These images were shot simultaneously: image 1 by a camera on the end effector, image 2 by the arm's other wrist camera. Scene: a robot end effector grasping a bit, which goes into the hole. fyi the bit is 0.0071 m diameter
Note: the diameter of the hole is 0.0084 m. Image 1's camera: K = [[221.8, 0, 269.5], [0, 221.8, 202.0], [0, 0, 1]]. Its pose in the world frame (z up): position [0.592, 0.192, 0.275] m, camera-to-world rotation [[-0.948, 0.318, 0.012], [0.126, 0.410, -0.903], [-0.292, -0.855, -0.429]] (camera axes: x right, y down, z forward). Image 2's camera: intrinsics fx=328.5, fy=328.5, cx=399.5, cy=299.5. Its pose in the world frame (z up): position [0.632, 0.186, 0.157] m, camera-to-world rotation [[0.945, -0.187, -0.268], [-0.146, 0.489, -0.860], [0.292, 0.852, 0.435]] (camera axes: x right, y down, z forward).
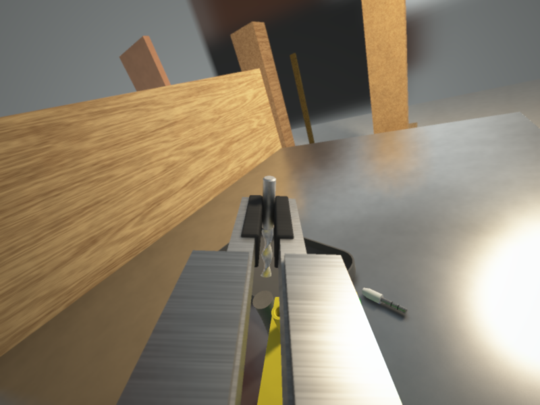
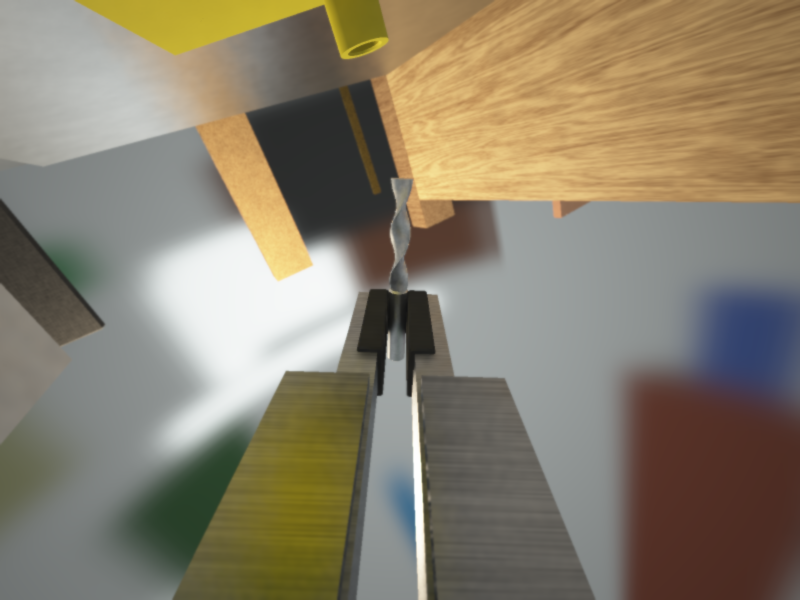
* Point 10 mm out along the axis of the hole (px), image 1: (276,302)
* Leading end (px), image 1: (266,275)
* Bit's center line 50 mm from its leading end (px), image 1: (268,210)
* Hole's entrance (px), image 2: (364,48)
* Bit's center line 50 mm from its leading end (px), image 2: (397,315)

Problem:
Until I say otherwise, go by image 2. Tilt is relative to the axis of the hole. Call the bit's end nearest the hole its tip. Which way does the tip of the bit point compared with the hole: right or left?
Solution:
Right

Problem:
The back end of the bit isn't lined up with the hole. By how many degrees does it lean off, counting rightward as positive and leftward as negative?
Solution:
-19°
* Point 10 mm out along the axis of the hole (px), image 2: (376,91)
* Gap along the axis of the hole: 34.5 mm
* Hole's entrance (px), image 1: (280,311)

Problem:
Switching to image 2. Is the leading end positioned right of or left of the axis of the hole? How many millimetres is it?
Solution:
Right, 0.1 mm
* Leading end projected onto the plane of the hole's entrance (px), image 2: (365,50)
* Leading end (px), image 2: (402,178)
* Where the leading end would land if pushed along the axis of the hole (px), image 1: (280,308)
